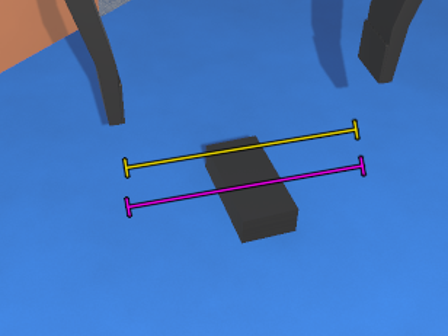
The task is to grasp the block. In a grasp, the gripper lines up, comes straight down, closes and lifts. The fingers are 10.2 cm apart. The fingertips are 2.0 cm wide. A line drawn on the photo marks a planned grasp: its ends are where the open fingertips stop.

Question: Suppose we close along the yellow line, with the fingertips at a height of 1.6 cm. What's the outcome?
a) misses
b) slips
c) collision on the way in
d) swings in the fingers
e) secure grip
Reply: a
